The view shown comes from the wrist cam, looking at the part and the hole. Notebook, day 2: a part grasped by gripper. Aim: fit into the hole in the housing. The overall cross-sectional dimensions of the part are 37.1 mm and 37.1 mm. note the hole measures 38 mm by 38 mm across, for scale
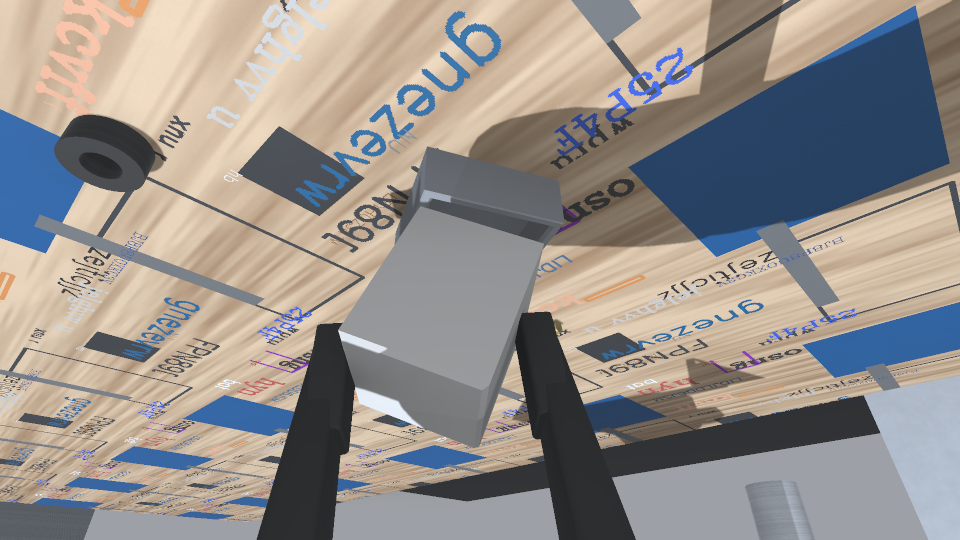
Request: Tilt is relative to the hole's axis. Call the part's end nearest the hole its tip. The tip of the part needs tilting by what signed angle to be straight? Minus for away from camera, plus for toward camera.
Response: +8°

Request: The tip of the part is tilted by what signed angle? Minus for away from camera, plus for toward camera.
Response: -8°

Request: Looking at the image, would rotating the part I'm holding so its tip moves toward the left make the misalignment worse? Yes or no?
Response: No

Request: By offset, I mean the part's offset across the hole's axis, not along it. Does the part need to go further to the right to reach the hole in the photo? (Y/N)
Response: N

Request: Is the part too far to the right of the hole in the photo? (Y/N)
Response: Y

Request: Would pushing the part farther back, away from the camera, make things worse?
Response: No

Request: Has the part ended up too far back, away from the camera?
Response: No

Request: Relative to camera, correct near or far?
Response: Far

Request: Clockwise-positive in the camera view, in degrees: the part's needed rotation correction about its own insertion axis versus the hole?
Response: 18°
